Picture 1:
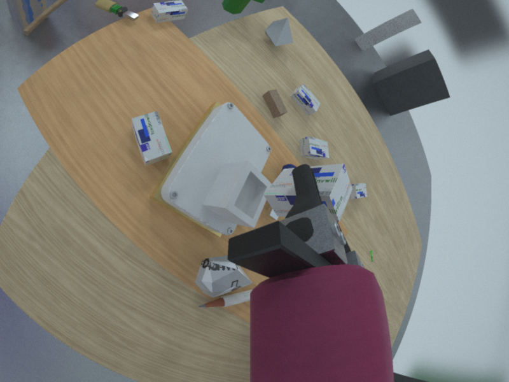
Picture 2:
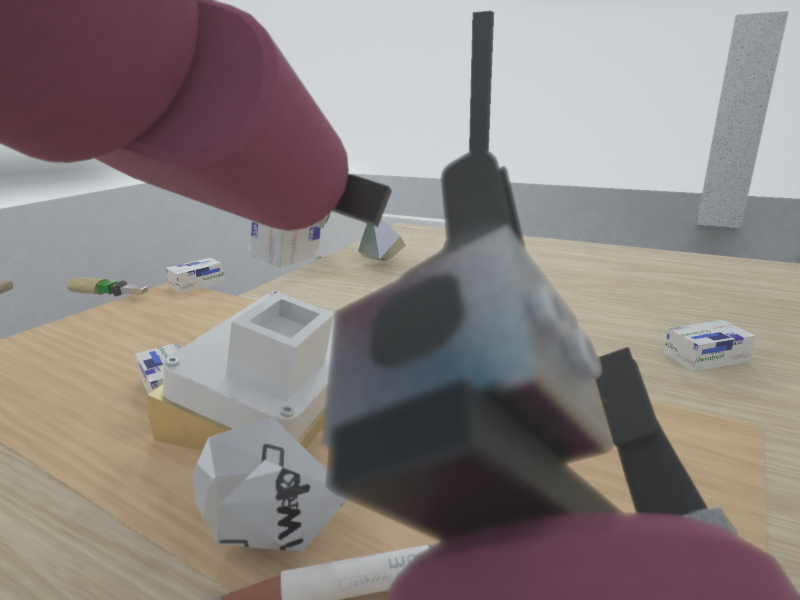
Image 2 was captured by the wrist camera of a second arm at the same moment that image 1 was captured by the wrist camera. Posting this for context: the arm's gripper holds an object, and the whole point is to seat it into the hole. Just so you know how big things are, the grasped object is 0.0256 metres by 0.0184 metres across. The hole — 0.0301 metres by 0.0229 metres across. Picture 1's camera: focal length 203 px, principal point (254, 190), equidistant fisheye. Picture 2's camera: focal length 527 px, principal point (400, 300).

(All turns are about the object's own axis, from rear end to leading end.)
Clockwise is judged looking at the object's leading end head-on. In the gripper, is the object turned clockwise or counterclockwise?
Counterclockwise
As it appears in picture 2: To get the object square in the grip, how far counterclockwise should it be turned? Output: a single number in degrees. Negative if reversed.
16
